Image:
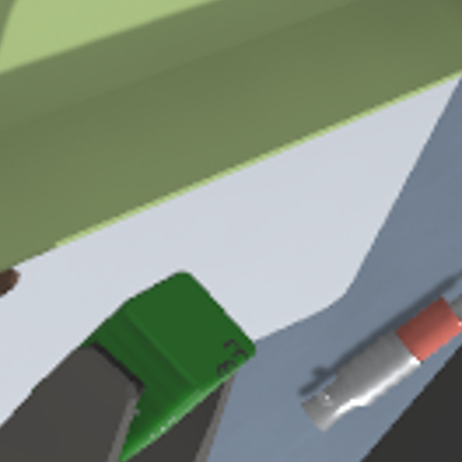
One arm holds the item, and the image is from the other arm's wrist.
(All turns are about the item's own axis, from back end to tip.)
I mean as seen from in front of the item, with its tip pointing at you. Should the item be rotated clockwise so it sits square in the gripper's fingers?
Yes

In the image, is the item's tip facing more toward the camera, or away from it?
Toward
